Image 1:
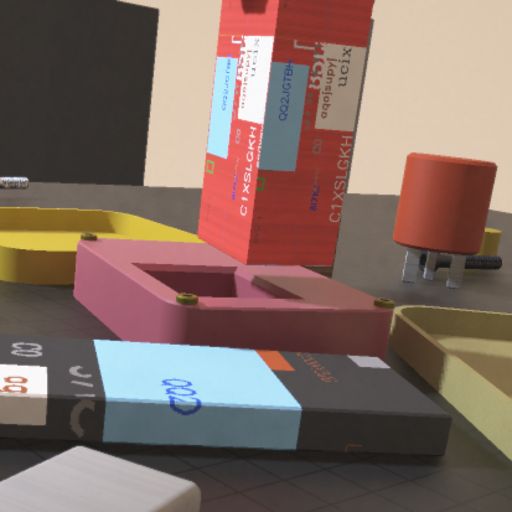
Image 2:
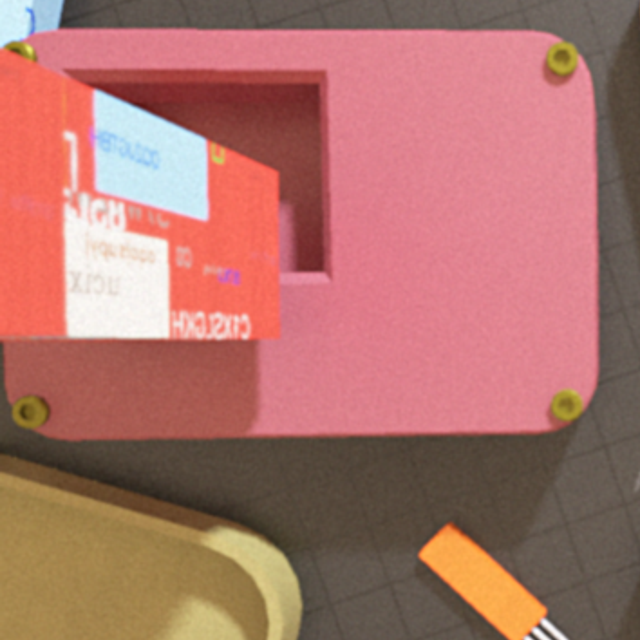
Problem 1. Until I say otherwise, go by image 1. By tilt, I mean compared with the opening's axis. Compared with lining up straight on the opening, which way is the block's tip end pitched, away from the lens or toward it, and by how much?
Away from the lens, 3°

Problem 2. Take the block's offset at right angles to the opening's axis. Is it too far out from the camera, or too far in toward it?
Too far out from the camera, 5.9 mm.

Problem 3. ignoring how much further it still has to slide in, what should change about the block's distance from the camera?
make it closer

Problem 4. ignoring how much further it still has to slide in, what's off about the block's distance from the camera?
it's too far

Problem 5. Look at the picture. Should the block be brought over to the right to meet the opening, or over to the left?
left

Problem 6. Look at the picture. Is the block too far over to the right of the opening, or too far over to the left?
right

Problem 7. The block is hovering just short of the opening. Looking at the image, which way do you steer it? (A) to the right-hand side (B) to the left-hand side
B
